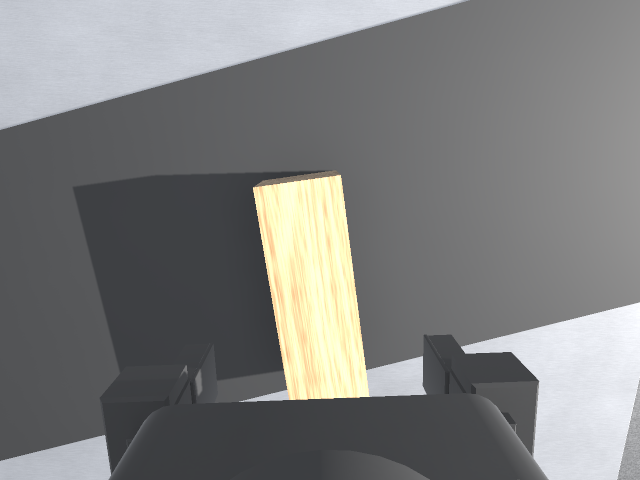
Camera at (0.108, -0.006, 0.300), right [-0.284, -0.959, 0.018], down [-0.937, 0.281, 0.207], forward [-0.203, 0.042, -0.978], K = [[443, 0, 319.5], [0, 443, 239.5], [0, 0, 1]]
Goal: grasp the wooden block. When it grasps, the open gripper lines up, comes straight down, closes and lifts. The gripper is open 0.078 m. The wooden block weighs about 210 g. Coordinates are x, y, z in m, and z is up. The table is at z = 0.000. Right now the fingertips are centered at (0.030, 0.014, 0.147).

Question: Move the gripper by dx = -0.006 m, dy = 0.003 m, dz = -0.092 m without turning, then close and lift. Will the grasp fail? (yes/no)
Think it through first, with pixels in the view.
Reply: Open fingertips: (248, 301) and (382, 296)
Their height above the table: 0.055 m
Way in: clear.
Between the pads: nothing. They close 0.003 m short of it.
Answer: yes

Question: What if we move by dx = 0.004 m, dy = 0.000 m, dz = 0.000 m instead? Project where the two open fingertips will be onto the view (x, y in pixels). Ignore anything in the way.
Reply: (212, 358) and (420, 350)

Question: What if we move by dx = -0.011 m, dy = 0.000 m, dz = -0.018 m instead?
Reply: (234, 370) and (418, 363)

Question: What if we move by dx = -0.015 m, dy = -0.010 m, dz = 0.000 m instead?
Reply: (253, 396) and (456, 388)

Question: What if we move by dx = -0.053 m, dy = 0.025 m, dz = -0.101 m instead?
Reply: (240, 374) and (365, 369)

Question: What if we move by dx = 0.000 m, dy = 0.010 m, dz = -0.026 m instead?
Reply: (205, 345) and (385, 339)

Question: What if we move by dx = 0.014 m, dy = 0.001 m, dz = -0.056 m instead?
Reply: (228, 289) and (386, 283)

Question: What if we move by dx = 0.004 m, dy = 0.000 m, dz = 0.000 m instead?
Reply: (212, 358) and (420, 351)
